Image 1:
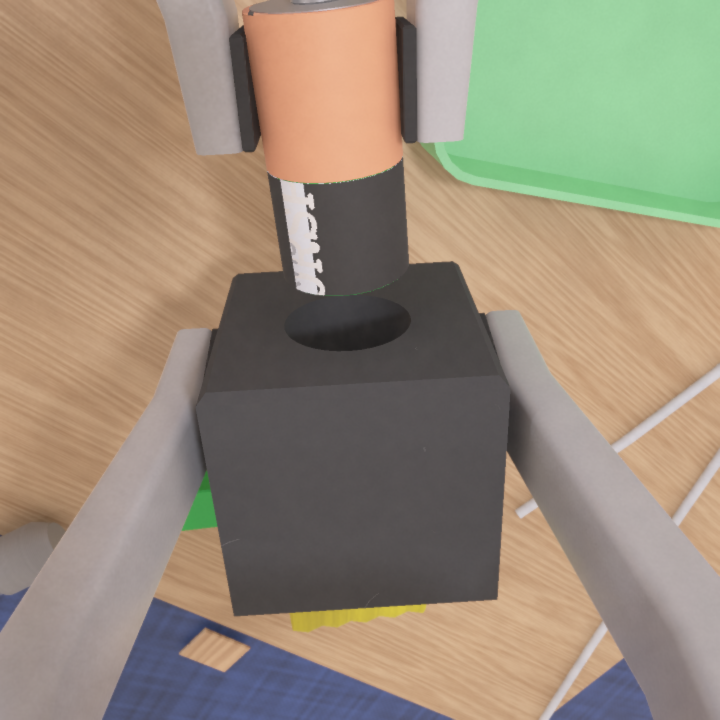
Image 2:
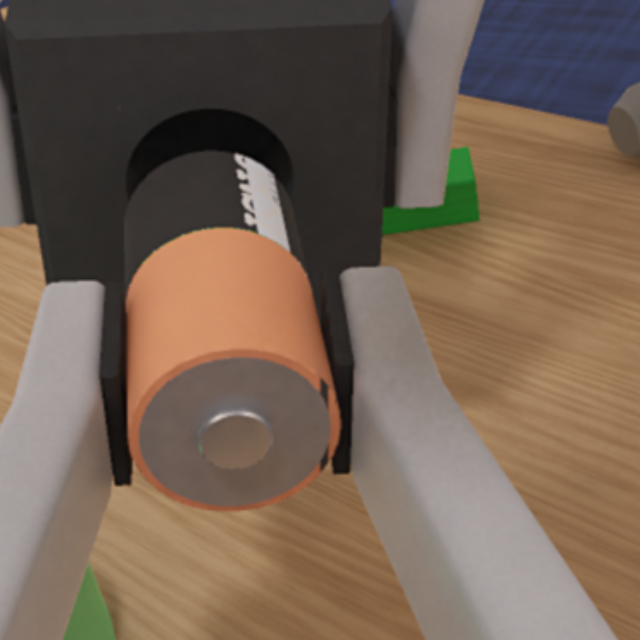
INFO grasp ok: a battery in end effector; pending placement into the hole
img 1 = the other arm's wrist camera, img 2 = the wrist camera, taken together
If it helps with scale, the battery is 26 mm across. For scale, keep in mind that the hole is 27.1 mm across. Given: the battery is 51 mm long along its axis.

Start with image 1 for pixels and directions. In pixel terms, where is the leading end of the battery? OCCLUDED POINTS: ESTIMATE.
(346, 267)
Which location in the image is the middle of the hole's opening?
(347, 321)
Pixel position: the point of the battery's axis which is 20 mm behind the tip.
(336, 173)
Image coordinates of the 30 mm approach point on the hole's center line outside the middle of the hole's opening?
(339, 182)
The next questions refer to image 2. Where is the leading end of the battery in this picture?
(209, 226)
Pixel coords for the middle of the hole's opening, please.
(210, 183)
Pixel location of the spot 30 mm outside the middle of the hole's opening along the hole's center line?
(214, 296)
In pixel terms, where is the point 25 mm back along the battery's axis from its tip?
(220, 318)
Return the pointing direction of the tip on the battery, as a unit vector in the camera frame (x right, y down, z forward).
[-0.09, -0.58, 0.81]
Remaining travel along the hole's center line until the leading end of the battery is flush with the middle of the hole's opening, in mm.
12.2 mm
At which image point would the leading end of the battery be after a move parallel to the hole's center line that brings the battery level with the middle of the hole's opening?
(207, 183)
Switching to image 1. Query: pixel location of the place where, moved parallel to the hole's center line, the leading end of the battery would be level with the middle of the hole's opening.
(349, 320)
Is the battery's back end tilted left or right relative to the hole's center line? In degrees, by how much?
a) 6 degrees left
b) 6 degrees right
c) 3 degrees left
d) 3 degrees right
c
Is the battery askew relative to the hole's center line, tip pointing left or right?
Right
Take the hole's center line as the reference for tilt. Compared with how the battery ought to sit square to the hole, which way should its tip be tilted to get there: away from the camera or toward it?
Toward it
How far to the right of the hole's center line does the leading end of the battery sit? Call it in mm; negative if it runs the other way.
0.4
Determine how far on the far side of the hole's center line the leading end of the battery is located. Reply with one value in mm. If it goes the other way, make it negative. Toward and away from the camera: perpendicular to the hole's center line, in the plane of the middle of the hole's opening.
0.0
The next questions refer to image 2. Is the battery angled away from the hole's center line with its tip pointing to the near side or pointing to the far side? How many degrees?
Far side, 3 degrees
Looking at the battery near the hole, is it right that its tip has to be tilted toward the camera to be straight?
Yes
